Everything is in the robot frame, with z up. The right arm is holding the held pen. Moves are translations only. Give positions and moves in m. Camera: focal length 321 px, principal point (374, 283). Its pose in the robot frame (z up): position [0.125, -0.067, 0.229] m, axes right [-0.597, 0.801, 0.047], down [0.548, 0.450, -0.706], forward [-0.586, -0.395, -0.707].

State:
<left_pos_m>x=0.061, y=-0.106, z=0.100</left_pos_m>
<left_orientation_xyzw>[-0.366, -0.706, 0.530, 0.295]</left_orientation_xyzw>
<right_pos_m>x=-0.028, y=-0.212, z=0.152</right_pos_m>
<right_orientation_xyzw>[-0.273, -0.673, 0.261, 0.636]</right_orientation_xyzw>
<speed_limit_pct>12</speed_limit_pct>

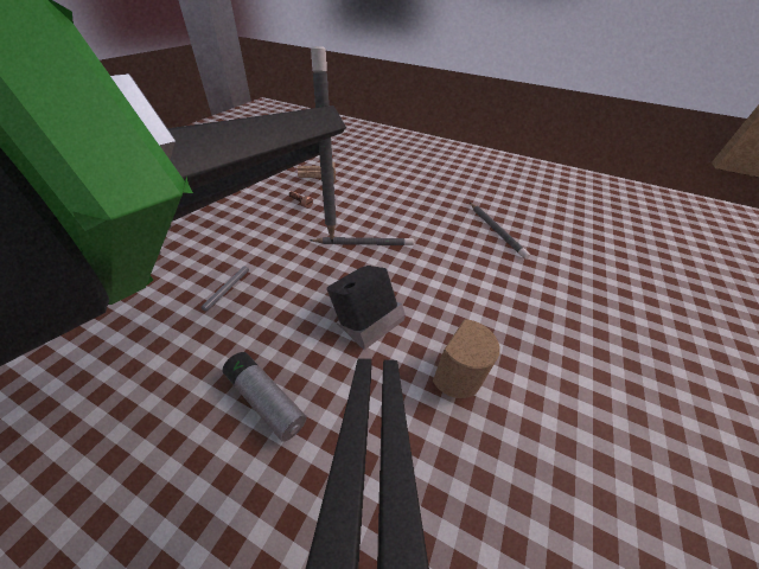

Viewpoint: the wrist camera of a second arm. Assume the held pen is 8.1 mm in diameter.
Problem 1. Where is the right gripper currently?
x=-0.028, y=-0.212, z=0.152
